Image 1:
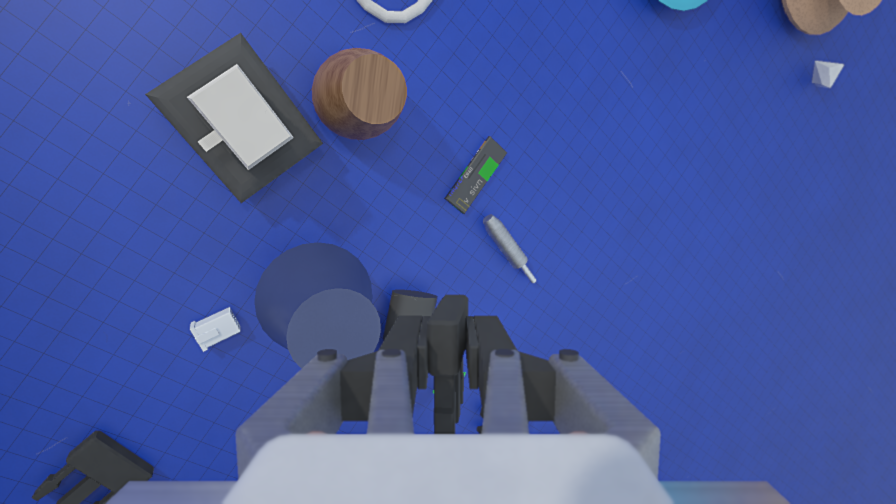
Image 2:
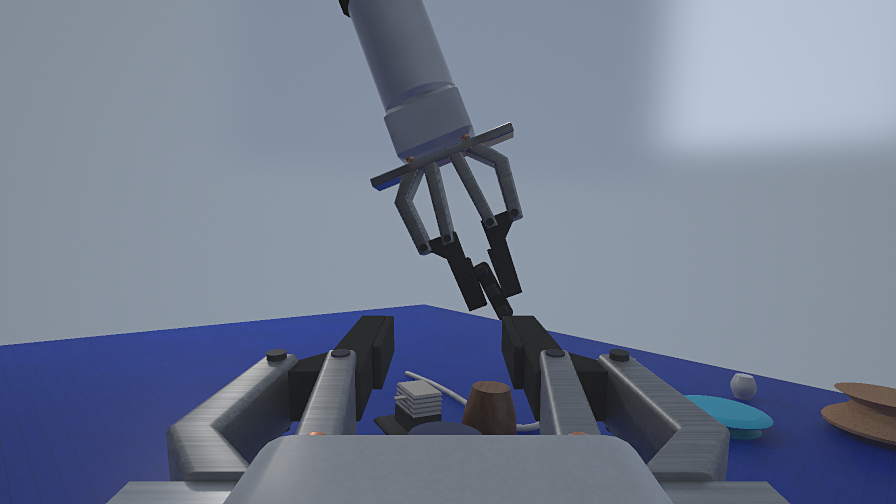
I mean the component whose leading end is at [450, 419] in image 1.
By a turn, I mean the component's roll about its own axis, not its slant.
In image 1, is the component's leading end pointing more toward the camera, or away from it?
Away
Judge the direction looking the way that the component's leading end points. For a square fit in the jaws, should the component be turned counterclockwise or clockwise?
Counterclockwise
